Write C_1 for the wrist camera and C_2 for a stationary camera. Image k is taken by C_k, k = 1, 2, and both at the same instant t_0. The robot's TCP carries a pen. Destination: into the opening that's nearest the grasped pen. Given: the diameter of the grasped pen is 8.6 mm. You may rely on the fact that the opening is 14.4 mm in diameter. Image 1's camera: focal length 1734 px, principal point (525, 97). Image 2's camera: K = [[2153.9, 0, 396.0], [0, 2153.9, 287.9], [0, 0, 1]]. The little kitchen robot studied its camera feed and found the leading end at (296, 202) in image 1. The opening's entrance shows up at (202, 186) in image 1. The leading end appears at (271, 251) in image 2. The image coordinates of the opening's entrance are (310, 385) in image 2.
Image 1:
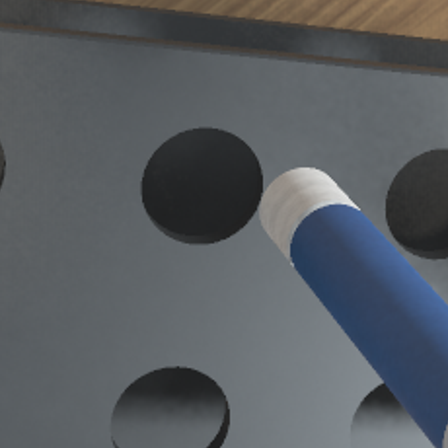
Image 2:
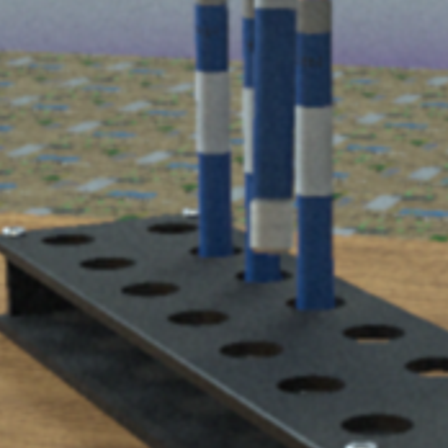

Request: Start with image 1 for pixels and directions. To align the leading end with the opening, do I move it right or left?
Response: left

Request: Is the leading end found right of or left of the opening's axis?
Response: right

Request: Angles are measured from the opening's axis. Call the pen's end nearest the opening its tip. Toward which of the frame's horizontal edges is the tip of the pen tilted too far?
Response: Toward the top edge

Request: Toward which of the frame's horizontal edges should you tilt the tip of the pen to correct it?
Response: Toward the bottom edge

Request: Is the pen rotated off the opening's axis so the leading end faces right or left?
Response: left

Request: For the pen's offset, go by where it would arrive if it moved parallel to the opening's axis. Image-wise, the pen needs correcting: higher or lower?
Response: Lower

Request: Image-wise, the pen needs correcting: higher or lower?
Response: Lower
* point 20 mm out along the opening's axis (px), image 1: (232, 236)
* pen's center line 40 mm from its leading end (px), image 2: (275, 53)
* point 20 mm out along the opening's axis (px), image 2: (310, 290)
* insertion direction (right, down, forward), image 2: [0.00, 0.97, 0.25]
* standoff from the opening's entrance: 27.9 mm
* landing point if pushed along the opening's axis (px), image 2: (273, 383)
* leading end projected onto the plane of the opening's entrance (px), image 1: (248, 137)
